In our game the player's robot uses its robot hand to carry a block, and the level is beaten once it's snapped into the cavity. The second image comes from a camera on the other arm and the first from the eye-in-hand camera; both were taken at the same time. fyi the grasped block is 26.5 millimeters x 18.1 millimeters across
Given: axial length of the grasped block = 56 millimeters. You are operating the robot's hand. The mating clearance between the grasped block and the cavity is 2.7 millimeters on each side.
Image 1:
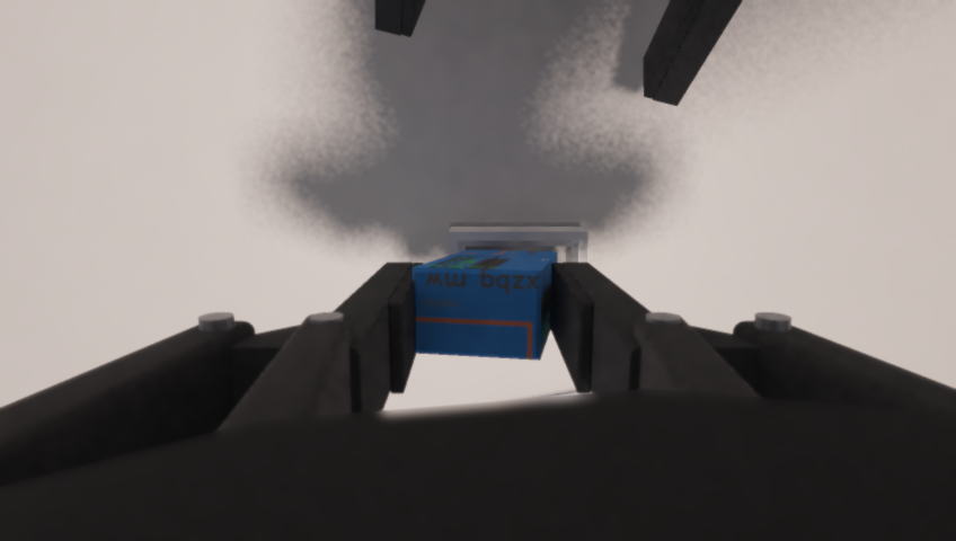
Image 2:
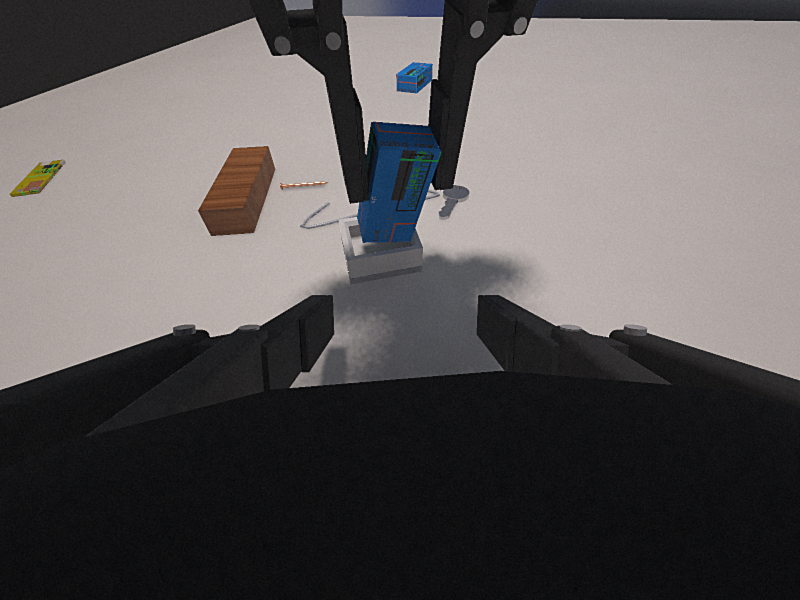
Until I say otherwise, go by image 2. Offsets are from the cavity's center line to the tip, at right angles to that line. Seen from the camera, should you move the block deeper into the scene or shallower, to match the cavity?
Deeper
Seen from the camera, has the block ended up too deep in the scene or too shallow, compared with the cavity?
Too shallow
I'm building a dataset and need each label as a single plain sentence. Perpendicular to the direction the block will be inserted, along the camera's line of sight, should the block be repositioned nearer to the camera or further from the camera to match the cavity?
It should be repositioned further from the camera.
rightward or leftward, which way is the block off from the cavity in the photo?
rightward
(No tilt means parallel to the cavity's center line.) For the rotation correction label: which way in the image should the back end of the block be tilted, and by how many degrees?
Left, 12°
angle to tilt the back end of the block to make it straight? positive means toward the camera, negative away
-3°
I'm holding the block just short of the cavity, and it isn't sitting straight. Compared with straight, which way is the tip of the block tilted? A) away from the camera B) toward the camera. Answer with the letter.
A
